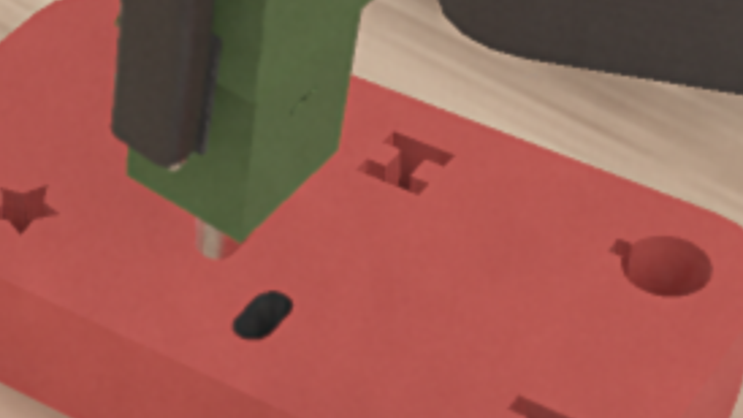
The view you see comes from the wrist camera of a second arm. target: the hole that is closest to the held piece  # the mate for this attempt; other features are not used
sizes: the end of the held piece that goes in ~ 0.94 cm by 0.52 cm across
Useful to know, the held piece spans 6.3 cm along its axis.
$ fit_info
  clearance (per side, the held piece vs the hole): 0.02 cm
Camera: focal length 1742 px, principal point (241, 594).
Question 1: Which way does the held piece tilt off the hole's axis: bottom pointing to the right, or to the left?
Left
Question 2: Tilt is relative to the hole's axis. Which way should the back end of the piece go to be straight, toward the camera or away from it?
Away from the camera, by 4.9°.
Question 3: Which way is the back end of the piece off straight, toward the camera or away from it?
Toward the camera, by 4.9°.
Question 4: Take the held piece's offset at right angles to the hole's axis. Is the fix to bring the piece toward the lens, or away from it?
Away from the lens, 3 mm.
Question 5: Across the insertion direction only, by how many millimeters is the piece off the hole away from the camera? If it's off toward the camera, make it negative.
-3 mm
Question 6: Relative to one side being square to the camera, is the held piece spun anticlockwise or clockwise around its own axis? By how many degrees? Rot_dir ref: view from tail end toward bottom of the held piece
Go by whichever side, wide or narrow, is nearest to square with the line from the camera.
Clockwise, 32.2°
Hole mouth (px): (262, 315)
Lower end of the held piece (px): (226, 234)
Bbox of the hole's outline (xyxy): [231, 290, 293, 341]
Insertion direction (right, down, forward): [0.03, 0.60, 0.80]
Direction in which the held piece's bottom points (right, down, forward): [-0.08, 0.54, 0.84]
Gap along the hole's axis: 16 mm
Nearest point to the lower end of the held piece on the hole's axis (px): (259, 215)
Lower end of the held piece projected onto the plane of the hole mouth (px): (231, 334)
